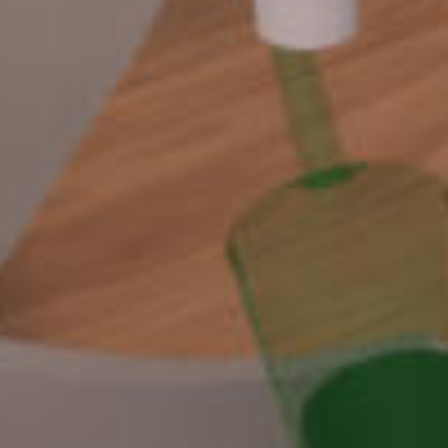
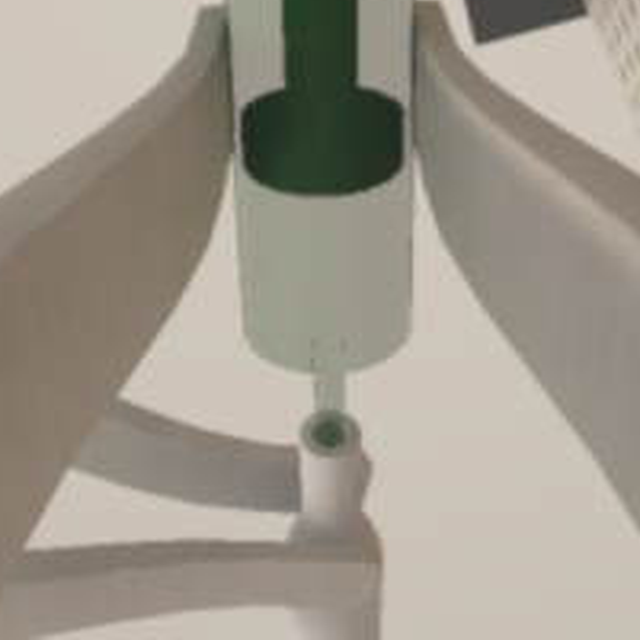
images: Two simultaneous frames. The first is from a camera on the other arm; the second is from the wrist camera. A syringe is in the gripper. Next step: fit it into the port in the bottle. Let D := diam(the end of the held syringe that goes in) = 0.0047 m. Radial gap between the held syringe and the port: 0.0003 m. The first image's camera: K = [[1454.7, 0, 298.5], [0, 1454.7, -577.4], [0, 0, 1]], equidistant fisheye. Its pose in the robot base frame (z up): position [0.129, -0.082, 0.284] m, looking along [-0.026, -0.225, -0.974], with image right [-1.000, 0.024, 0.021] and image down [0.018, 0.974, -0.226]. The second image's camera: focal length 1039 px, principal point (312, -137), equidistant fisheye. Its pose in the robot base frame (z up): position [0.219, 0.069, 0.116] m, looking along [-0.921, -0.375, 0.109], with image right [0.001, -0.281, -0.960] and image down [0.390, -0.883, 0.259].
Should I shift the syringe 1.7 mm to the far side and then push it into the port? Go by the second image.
No. Tilt the syringe's back end 12° to the near side, pivoting on its tip. Then make that move, and push it straight in.
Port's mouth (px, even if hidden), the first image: (306, 27)
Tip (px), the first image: (288, 39)
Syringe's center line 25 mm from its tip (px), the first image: (348, 251)
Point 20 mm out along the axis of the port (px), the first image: (310, 206)
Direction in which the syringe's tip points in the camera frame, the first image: [-0.23, -0.97, -0.04]
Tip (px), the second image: (330, 438)
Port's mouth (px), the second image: (329, 433)
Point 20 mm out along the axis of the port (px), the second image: (327, 349)
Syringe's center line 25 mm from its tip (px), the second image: (326, 302)
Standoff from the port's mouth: 1.2 mm
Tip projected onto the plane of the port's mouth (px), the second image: (330, 442)
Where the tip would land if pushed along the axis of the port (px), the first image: (287, 27)
